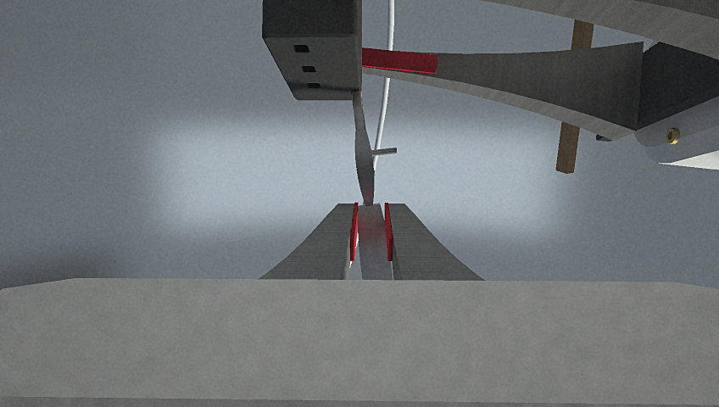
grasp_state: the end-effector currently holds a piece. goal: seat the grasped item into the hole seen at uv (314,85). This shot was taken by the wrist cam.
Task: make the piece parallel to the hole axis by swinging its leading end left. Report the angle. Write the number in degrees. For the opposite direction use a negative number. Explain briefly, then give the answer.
Leading end at (356, 92)
50 mm back along its center line: (374, 253)
If it were straight, that would be at (355, 256)
The difference has a component of 20.1 px right
At about 3.26 px/mm, that's 20.1 / 3.26 = 6.2 mm
Its tail end leans asin(6.2 / 50) = 7° that way, so its leading end points left
So: -7

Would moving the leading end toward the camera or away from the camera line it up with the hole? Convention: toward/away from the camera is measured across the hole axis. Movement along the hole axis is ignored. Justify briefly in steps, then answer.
Leading end at (356, 92), hole at (314, 85)
Gap along the axis ≈ 0.6 mm
Pushed straight in, it lands at (356, 90)
Its miss has a component of 3.8 px away from the camera
Scale that way ≈ 0.96 px/mm
Offset = 3.8 / 0.96 = 4.0 mm
So: toward

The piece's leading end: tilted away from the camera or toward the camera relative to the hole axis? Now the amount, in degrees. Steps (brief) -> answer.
If it were straight, the piece would be seen about 74° from end-on
It's seen about 82° from end-on
Its tail end leans 82 - 74 = 8° away from the camera, so its leading end points toward the camera
So: toward, 8 degrees
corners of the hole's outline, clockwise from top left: (306, 83), (319, 83), (321, 88), (308, 88)
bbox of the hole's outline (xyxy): [306, 83, 321, 88]
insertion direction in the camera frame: [0.01, -1.00, 0.07]
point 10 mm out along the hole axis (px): (313, 118)
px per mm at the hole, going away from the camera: 1.0
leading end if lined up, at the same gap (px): (314, 87)
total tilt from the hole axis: 10 degrees
